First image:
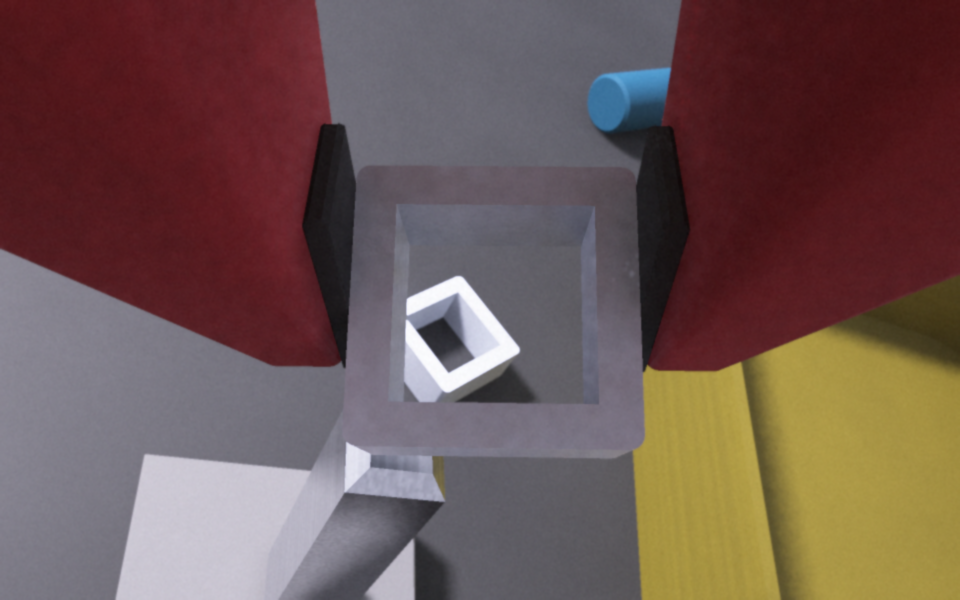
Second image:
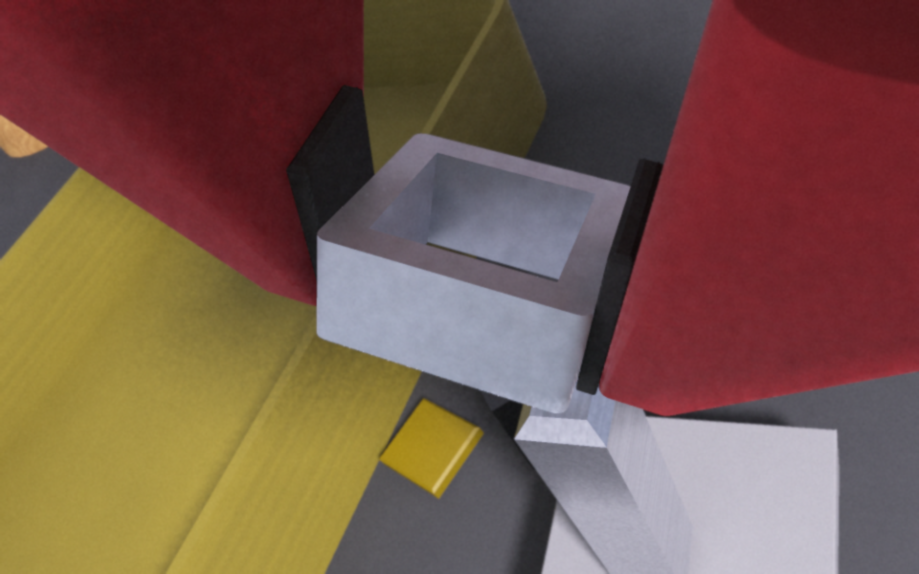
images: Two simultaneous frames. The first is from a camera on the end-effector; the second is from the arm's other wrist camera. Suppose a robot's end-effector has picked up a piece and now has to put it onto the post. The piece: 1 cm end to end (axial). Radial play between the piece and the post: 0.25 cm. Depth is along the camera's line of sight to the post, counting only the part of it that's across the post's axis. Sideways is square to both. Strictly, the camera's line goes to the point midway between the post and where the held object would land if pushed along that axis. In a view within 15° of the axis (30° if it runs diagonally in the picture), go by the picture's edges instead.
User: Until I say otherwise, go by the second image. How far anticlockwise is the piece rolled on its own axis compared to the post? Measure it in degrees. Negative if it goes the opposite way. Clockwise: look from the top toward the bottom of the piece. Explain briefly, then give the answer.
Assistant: Across its bottom, its midline runs from (366, 271) to (590, 338)
Matched to the post, that would run from (366, 271) to (591, 338)
So it's rolled about 0°
So: 0
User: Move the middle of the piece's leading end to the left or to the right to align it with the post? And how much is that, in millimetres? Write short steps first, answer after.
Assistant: Bottom at (475, 304), post at (563, 391)
Gap along the axis ≈ 19.2 mm
Pushed straight on, it lands at (538, 405)
Its miss has a component of 28.9 px to the left
Scale that way ≈ 9.08 px/mm
Offset = 28.9 / 9.08 = 3.2 mm
So: 3.2 mm right
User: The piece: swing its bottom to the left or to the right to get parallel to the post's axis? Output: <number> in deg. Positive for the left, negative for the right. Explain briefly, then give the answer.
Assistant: Bottom at (475, 304)
10 mm back along its center line: (489, 211)
If it were straight, that would be at (432, 234)
The difference has a component of 61.8 px to the right
At about 11.86 px/mm, that's 61.8 / 11.86 = 5.2 mm
Its top leans asin(5.2 / 10) = 31° that way, so its bottom points to the left
So: -31
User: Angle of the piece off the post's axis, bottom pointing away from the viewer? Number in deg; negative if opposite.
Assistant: -3
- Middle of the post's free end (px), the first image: (401, 441)
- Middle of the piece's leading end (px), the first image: (494, 329)
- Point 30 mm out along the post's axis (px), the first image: (518, 267)
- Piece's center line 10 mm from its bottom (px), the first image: (494, 301)
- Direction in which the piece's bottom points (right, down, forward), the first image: [0.01, 0.25, 0.97]
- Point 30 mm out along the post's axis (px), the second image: (462, 209)
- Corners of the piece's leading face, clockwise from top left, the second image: (410, 219), (611, 275), (564, 419), (312, 338)
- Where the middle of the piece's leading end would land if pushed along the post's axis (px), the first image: (425, 427)
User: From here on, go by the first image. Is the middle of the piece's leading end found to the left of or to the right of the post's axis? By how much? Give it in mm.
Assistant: 1.2 mm right
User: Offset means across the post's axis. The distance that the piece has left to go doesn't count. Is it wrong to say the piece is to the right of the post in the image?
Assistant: No
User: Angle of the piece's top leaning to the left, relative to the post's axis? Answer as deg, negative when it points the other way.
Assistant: 7
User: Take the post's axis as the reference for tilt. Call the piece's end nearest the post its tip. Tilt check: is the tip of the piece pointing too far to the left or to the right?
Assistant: right
